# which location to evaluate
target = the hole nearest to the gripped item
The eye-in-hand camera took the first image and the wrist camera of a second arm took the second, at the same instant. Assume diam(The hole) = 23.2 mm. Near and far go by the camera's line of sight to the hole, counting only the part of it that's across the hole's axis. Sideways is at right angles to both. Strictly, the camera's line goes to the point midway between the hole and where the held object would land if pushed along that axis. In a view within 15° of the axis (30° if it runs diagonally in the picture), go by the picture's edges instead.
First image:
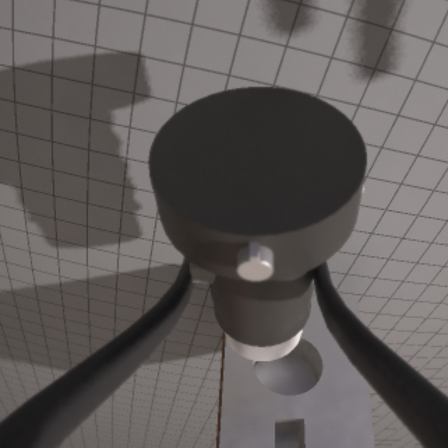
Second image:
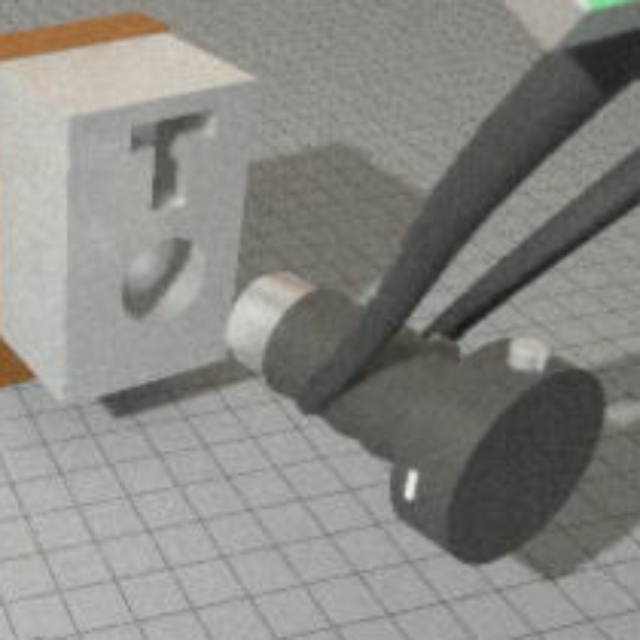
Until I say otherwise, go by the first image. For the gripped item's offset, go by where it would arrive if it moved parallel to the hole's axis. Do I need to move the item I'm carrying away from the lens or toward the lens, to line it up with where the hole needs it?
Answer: I need to move it away from the lens.
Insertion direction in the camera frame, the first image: [-0.10, 0.79, 0.61]
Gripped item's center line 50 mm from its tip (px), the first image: (259, 216)
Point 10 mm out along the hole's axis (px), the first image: (292, 350)
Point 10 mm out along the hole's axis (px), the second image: (186, 300)
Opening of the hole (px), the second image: (163, 282)
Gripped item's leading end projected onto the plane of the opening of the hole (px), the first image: (256, 365)
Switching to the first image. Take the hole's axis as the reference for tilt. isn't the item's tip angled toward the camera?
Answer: no
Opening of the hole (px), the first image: (288, 364)
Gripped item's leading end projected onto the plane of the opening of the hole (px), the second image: (200, 268)
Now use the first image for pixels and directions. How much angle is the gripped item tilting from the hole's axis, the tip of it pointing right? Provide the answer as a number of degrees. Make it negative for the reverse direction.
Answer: 5
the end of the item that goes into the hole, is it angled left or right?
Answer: right
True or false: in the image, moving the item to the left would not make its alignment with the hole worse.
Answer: False
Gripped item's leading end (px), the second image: (263, 316)
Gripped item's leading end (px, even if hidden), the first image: (263, 328)
